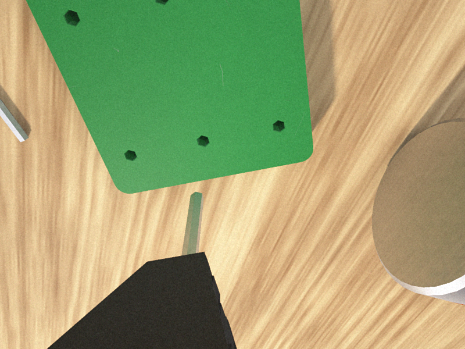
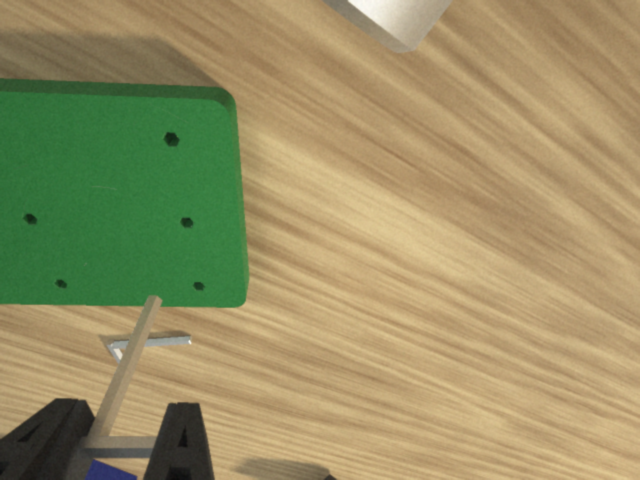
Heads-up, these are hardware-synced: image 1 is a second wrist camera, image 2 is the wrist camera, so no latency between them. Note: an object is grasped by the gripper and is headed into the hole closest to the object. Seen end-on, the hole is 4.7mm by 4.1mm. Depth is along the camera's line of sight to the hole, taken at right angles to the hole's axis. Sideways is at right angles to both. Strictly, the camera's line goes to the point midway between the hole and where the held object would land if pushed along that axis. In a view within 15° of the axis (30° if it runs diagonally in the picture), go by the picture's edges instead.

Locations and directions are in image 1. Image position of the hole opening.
(203, 141)
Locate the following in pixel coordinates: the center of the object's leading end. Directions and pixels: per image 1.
(197, 196)
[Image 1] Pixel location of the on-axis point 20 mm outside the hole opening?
(200, 169)
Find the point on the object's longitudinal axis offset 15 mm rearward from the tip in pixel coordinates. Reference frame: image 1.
(192, 231)
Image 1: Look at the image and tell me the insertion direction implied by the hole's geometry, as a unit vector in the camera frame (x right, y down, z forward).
[-0.02, -0.54, 0.84]
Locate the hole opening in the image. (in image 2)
(186, 222)
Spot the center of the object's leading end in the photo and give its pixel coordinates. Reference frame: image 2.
(154, 299)
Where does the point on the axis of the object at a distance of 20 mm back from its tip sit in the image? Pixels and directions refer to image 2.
(126, 367)
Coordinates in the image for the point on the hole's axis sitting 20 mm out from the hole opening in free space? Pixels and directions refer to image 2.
(169, 262)
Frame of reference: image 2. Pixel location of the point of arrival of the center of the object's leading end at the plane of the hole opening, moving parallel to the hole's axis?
(187, 222)
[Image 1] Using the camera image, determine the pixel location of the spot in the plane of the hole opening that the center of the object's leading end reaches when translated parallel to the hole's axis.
(203, 141)
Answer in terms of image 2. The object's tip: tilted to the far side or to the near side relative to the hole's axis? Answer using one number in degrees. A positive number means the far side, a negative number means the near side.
0
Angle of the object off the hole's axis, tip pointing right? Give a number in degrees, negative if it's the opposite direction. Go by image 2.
0
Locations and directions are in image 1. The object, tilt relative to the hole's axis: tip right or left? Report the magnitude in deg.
0°
